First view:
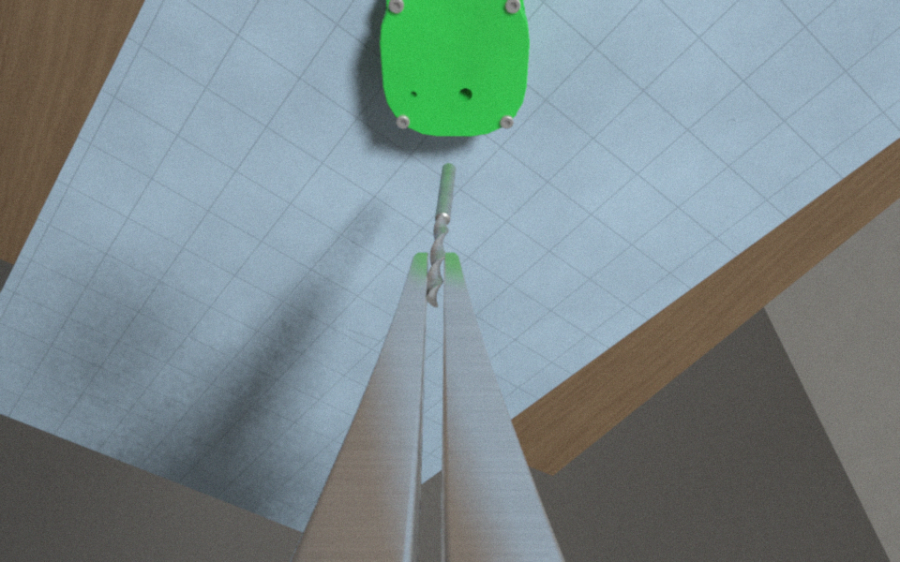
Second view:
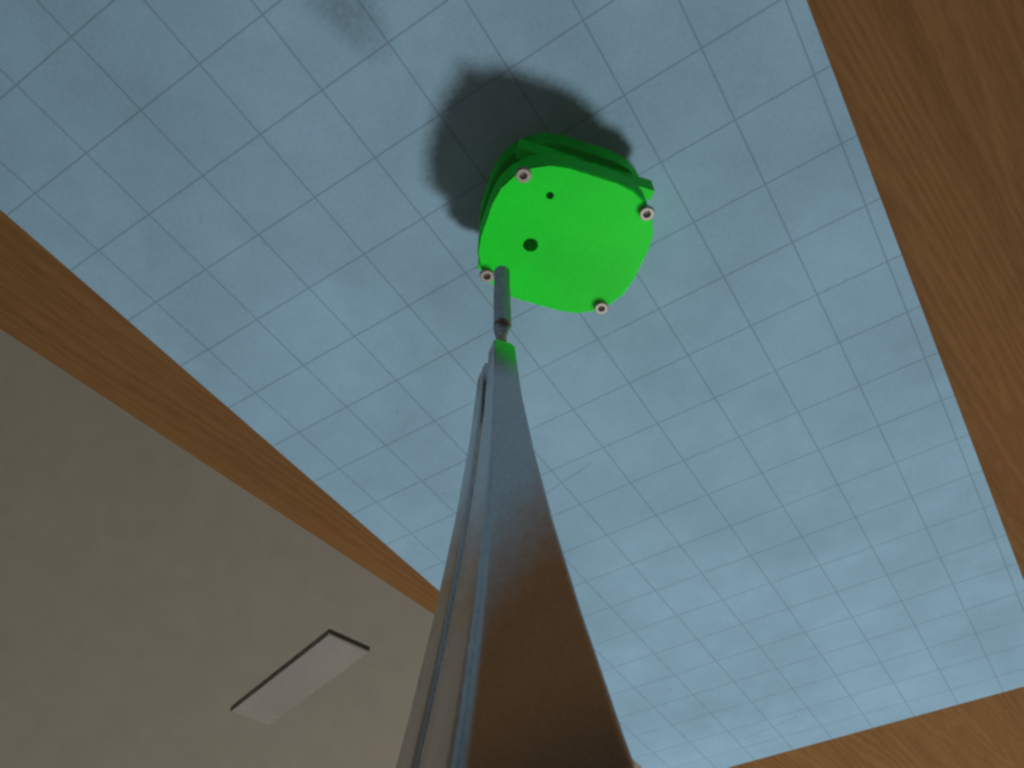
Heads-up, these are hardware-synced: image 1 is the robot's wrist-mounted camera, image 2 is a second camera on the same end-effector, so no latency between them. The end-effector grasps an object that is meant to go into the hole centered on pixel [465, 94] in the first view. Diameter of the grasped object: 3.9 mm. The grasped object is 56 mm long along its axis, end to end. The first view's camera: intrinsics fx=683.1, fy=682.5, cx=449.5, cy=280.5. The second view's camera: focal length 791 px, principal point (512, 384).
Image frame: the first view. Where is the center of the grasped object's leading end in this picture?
(449, 168)

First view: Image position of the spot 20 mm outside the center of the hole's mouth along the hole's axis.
(465, 126)

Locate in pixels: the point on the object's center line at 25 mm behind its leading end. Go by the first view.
(442, 219)

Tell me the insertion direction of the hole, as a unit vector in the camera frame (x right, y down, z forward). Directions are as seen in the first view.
[0.02, -0.65, 0.76]

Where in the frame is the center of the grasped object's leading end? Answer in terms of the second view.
(501, 271)

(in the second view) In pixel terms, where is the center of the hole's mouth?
(530, 244)

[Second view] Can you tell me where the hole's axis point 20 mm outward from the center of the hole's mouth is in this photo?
(532, 283)

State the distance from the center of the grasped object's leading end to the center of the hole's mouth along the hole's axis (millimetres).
27

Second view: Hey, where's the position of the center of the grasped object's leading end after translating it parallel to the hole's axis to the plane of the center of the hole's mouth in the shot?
(502, 221)

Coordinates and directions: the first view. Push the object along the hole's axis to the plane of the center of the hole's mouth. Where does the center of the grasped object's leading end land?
(450, 124)

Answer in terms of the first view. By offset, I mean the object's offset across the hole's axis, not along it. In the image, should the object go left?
No

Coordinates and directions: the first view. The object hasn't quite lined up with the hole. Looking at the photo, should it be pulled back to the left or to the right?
It should be pulled back to the right.

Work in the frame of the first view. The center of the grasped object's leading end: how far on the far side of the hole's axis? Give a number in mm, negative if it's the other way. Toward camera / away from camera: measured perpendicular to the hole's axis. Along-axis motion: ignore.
+10

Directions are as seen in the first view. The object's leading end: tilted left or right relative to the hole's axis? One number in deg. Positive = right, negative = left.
+3

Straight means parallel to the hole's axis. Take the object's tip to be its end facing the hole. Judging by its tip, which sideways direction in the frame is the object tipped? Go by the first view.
Right
